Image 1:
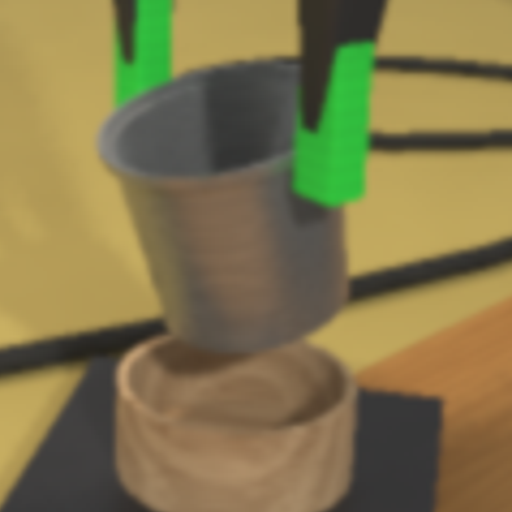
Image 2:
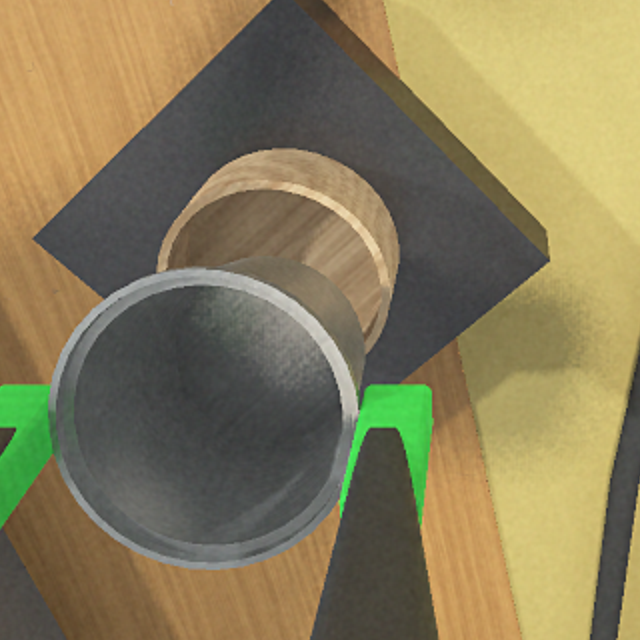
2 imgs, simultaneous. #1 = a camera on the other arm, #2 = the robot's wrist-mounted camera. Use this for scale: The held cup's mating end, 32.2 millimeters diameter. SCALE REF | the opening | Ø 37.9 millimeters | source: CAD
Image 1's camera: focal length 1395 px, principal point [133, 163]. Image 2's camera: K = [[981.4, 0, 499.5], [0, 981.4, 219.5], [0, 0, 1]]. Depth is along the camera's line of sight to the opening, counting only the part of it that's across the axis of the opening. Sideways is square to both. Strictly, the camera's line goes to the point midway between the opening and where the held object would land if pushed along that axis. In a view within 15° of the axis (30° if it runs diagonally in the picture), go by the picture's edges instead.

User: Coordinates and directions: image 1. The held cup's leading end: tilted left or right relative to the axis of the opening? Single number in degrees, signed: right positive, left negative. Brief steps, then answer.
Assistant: Leading end at [255, 297]
30 mm back along its center line: [225, 143]
If it were straight, that would be at [262, 130]
The difference has a component of 36.1 px left
At about 6.12 px/mm, that's 36.1 / 6.12 = 5.9 mm
Its back end leans asin(5.9 / 30) = 11° that way, so its leading end points right
So: 11
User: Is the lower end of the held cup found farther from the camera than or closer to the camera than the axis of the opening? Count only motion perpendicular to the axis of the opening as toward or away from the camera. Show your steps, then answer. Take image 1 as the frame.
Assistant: Image 1: leading end at [255, 297], opening at [236, 377]
Image 2: leading end at [268, 351], opening at [273, 289]
Let g be the gap along the axis, d the offset away from image 1's camera, and s the offset to the right in image 1
s ≈ 2.9 mm
In image 1 it looks 13.8 mm out along the axis: 0.89 g + 0.45 d = 13.8
In image 2 it looks 3.6 mm across the axis (right is positive): 0.98 d - 0.2 s = 3.6
Solving: g = 13.3 mm, d = 4.3 mm
So: Farther
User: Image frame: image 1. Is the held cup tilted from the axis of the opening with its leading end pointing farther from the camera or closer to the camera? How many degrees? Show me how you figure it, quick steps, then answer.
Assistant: If it were straight, the held cup would be seen about 67° from end-on
It's seen about 57° from end-on
Its back end leans 67 - 57 = 10° closer to the camera, so its leading end points farther from the camera
So: Farther, 10°
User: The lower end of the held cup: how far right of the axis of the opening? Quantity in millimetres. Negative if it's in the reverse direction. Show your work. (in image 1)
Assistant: Leading end at [255, 297], opening at [236, 377]
Gap along the axis ≈ 13.3 mm
Pushed straight in, it lands at [253, 367]
Its miss has a component of 16.5 px right
Scale that way ≈ 5.78 px/mm
Offset = 16.5 / 5.78 = 2.9 mm
So: 2.9
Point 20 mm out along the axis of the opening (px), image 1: [239, 270]
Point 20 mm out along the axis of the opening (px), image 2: [246, 346]
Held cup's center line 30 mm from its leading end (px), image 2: [214, 410]
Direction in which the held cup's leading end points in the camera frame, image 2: [0.01, -0.13, 0.99]
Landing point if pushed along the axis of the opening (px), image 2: [284, 313]
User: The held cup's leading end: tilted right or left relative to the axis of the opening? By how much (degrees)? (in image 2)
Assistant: Right, 7°
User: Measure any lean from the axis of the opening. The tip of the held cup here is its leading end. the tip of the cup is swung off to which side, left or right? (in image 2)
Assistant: right
